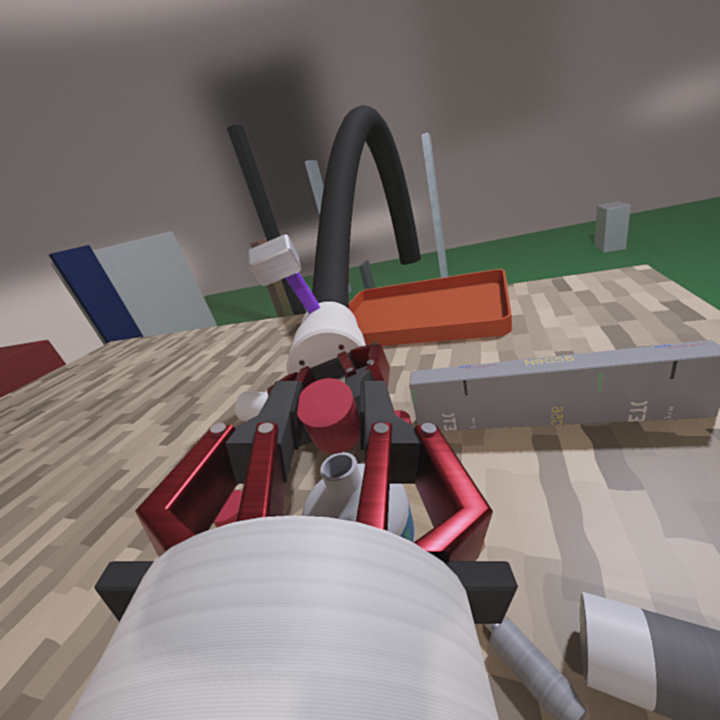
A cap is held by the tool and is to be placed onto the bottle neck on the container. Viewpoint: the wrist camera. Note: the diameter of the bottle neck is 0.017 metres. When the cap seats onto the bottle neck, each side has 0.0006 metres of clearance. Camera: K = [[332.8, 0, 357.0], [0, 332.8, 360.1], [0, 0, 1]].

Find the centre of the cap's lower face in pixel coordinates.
(337, 430)
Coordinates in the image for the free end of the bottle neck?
(337, 465)
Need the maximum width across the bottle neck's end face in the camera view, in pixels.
38 px
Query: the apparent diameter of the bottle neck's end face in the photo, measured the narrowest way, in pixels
26 px
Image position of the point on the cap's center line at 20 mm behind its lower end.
(325, 404)
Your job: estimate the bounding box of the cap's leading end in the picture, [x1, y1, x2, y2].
[312, 408, 362, 454]
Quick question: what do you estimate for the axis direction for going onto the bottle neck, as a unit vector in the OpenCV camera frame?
[0.25, 0.86, 0.44]
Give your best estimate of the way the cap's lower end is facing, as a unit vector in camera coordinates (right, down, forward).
[0.18, 0.65, 0.74]
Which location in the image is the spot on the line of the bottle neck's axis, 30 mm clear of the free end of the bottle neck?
(318, 413)
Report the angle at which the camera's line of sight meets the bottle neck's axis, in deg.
48°
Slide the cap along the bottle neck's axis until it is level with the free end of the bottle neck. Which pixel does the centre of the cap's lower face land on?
(349, 464)
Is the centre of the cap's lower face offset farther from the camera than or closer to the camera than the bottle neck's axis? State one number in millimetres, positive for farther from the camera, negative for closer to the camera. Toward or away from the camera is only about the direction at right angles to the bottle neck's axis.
-2.3
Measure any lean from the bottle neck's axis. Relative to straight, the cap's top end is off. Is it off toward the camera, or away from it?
toward
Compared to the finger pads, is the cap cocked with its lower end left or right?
right
